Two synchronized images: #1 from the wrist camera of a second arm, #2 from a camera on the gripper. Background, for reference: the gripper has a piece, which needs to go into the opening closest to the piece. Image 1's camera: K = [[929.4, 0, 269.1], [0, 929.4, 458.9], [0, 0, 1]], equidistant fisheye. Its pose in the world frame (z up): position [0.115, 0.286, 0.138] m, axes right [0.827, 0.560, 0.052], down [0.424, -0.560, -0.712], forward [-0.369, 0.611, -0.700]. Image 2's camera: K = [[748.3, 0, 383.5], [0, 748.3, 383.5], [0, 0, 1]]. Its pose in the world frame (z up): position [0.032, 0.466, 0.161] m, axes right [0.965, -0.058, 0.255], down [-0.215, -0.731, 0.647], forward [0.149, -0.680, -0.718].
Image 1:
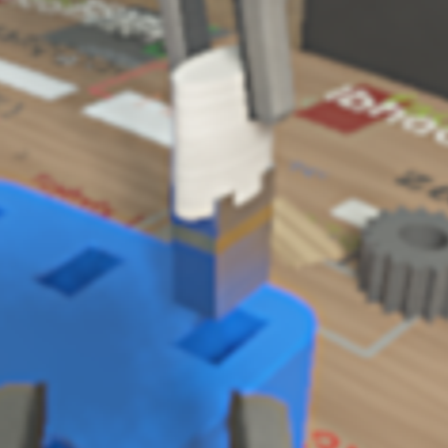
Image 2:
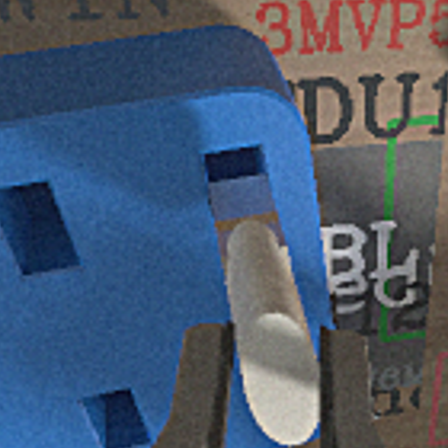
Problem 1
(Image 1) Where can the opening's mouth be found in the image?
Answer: (222, 330)
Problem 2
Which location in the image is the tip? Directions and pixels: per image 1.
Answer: (222, 292)
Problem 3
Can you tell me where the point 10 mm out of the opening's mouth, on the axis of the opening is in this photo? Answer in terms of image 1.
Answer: (223, 286)
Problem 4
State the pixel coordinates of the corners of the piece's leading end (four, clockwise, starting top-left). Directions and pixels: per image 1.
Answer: (175, 303), (227, 265), (267, 282), (216, 321)
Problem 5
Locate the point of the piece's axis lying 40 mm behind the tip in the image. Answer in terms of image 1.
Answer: (226, 85)
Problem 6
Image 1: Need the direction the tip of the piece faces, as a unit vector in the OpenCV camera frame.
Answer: [-0.04, 0.72, 0.70]
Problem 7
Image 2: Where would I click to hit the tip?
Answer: (245, 219)
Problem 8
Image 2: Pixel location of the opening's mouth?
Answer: (239, 195)
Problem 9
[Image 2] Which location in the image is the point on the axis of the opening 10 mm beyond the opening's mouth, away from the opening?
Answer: (246, 222)
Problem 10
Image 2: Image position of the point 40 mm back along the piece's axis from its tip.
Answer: (279, 365)
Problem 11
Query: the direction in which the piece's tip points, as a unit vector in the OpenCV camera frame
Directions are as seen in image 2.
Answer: [-0.25, -0.65, 0.72]
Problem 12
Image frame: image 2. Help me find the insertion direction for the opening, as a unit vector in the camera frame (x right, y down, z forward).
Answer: [-0.26, -0.65, 0.72]
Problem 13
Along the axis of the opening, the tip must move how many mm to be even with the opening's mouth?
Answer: 8.8 mm
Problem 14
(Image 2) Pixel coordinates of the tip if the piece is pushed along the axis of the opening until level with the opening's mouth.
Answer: (239, 196)
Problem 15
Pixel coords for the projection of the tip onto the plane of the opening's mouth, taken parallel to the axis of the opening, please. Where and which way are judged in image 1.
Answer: (221, 331)
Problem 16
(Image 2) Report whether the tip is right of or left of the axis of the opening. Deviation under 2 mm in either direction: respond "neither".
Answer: neither
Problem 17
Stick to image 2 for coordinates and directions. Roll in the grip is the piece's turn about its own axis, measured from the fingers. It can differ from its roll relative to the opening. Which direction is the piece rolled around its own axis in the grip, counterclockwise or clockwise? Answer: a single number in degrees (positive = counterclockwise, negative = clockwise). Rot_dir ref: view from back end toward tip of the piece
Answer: 11
